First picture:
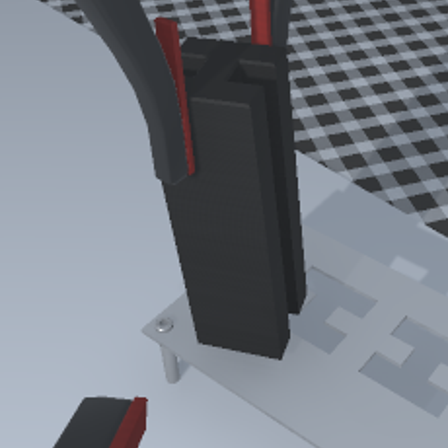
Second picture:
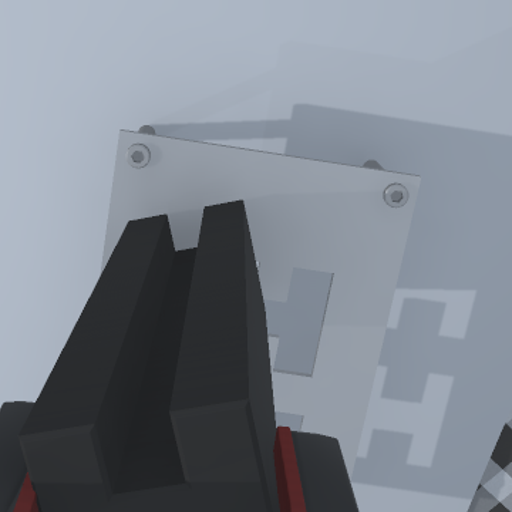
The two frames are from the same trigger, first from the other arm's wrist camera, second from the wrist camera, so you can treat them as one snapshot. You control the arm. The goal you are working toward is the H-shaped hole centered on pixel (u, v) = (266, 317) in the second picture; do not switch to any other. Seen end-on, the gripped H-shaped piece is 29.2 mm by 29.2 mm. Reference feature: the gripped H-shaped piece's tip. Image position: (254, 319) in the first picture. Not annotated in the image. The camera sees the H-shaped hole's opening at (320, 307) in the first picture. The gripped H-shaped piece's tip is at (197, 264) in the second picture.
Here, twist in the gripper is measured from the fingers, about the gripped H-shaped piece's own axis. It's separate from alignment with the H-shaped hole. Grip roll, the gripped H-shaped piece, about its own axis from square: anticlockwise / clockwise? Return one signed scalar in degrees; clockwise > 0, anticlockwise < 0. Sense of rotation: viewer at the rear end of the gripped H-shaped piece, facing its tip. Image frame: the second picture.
-18

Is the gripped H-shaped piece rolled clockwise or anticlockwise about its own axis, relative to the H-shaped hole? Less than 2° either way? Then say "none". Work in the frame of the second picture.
anticlockwise

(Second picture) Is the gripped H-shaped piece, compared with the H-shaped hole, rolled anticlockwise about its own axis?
yes

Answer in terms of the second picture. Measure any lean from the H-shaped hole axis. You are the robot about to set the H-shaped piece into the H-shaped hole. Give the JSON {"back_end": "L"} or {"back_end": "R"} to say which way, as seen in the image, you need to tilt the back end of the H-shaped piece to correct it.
{"back_end": "R"}

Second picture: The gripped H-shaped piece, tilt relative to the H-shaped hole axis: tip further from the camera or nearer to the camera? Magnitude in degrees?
further, 2°

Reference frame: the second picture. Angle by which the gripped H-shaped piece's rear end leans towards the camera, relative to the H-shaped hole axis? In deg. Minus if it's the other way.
2

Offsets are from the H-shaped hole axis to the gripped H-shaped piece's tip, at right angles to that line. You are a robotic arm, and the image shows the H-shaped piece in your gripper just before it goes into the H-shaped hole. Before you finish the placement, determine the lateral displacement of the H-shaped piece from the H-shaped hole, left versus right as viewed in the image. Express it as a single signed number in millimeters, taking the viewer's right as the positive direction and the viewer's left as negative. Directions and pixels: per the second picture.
-16.3 mm

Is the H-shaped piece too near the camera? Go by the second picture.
Yes

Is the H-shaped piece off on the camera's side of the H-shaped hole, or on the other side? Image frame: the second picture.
the camera's side
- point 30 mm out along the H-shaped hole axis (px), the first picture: (320, 245)
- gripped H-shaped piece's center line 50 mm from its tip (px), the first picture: (238, 211)
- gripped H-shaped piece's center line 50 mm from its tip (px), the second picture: (184, 350)
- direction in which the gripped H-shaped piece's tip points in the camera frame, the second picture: [0.06, -0.21, 0.98]
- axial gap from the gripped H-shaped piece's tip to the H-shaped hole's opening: 3.4 mm
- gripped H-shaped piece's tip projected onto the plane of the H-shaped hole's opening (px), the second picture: (197, 259)
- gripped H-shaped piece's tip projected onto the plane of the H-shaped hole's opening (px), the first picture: (254, 325)

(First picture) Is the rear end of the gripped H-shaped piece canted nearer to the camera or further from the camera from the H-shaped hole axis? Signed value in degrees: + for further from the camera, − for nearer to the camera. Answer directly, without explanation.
-1

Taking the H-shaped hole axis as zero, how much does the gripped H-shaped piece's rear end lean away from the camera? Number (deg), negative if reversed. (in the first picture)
-1

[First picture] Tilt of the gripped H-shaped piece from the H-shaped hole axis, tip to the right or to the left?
right

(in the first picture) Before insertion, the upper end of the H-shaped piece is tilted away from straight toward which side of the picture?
Left

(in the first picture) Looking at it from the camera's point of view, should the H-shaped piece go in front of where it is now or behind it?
behind

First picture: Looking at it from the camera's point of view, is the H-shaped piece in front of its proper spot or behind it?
front
